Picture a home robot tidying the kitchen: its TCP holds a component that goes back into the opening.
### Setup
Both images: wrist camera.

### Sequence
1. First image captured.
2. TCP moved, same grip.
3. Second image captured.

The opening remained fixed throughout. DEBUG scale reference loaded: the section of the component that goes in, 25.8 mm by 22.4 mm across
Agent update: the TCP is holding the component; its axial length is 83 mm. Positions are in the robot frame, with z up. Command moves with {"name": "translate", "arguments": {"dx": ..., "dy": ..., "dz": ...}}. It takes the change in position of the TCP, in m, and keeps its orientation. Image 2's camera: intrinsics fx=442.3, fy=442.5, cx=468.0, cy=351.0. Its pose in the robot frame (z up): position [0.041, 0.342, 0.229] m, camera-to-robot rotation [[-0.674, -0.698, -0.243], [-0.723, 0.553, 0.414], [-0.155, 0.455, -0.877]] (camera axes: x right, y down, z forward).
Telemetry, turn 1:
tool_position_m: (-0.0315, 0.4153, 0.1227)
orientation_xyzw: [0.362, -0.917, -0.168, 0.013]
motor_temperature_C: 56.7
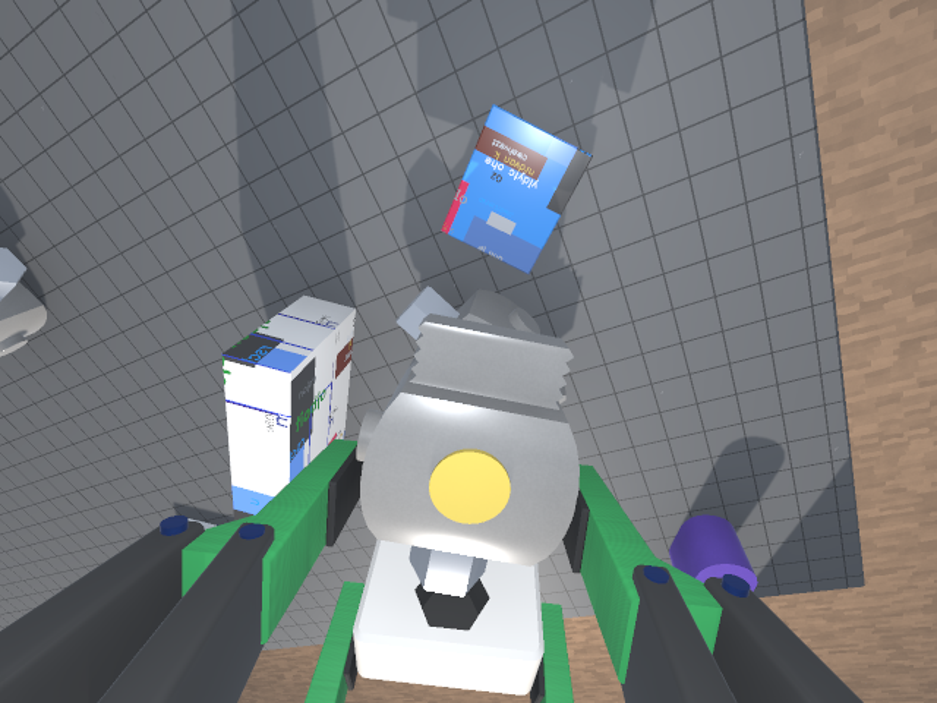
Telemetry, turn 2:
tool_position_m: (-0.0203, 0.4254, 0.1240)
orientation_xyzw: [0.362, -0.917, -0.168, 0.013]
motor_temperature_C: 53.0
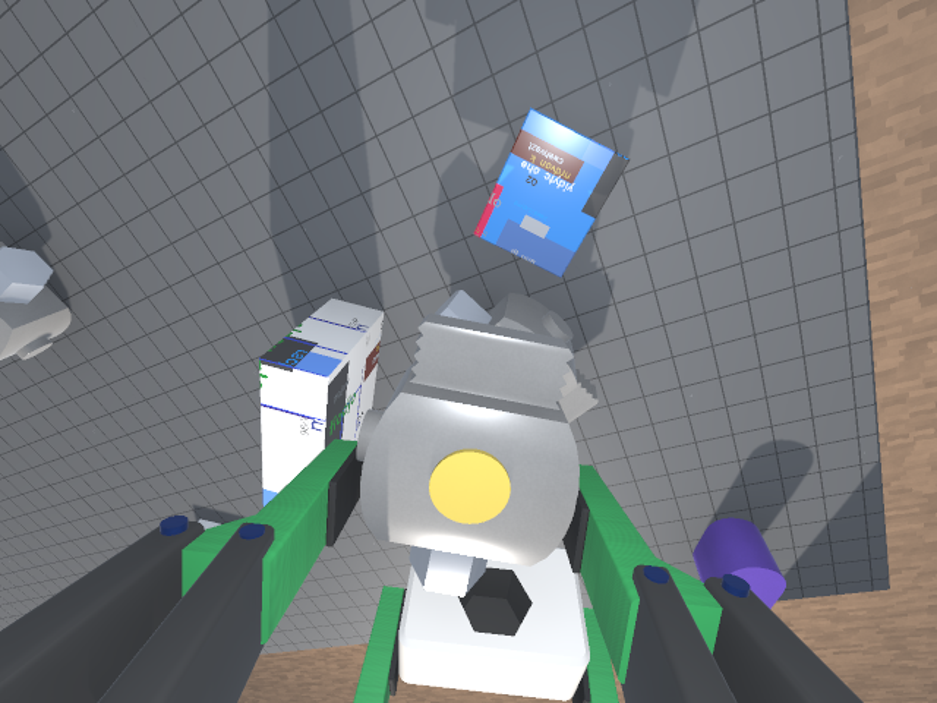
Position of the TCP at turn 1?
(-0.0315, 0.4153, 0.1227)

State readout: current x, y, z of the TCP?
(-0.0203, 0.4254, 0.1240)
